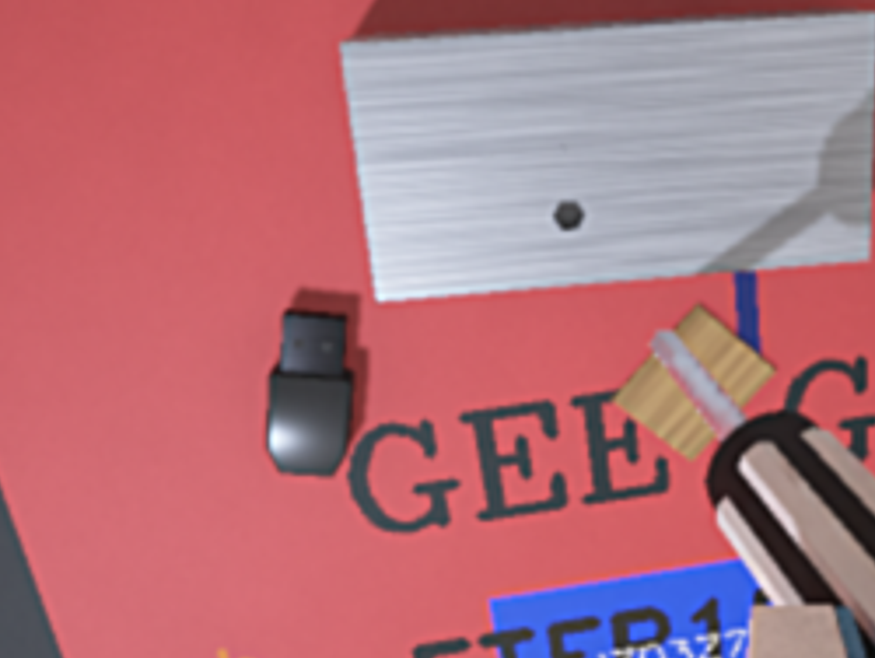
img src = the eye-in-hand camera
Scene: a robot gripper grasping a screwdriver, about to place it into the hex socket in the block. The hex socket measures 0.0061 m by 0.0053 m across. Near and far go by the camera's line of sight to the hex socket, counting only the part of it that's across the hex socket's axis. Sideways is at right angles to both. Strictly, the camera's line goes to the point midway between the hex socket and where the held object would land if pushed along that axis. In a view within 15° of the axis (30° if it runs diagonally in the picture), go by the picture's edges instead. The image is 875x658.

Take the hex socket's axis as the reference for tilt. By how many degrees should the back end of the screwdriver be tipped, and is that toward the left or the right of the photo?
7°, toward the left.
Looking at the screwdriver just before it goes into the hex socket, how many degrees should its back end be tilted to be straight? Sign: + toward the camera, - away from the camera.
+10°
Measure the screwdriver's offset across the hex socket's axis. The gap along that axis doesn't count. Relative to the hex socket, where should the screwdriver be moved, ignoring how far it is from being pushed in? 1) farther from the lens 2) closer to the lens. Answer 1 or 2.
2
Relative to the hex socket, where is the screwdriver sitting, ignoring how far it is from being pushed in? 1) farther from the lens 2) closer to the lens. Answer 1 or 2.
1
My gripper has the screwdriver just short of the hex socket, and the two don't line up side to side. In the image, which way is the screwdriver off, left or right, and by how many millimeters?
Right, 5.7 mm
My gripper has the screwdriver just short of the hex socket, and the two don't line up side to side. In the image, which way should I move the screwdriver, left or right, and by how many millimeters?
Left, 5.7 mm
